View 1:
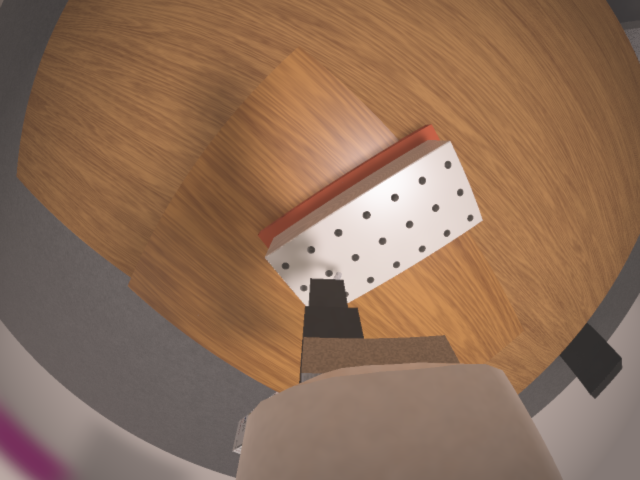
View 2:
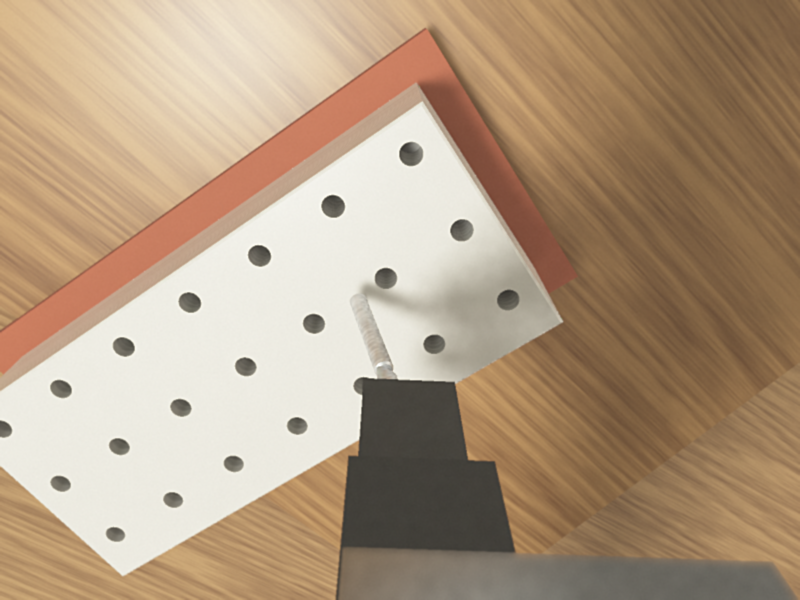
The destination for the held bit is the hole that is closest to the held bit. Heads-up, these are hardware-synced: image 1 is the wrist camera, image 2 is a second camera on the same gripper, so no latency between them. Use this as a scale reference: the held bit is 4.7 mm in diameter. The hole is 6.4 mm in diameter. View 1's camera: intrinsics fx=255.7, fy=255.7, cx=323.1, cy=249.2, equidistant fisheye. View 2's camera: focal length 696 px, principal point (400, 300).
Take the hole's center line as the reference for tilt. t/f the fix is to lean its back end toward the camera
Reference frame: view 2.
true
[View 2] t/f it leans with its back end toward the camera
false
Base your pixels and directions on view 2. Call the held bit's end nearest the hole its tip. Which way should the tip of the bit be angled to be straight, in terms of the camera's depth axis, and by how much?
Away from the camera, 10°
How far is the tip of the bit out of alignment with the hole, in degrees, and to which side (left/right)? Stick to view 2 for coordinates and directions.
15 degrees, left
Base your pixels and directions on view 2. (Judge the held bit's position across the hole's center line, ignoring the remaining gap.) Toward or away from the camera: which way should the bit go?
Toward the camera
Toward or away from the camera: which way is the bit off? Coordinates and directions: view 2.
Away from the camera
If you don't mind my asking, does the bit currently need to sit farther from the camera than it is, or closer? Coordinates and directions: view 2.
closer
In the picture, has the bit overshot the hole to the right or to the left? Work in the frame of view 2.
It has overshot to the left.
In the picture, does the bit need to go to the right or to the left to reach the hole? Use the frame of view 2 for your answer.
It needs to go to the right.
